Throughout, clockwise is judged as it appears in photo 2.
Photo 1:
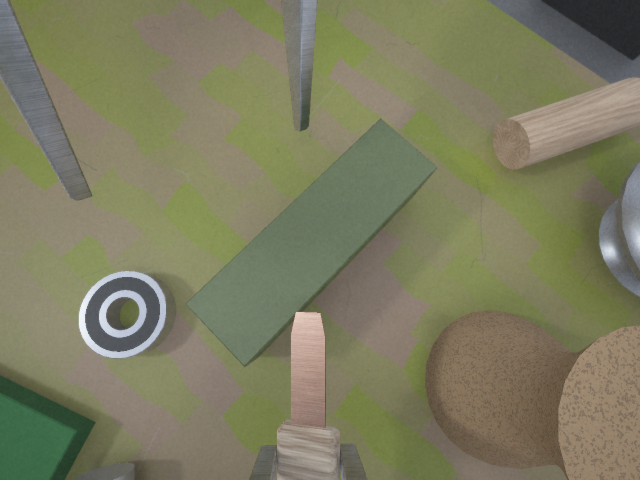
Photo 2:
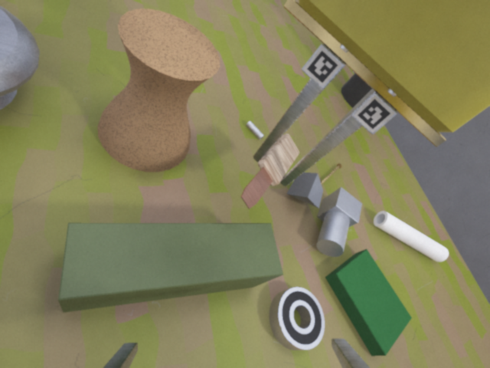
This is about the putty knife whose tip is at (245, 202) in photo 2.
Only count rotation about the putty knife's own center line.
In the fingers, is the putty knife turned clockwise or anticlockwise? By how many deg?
Clockwise, 19°
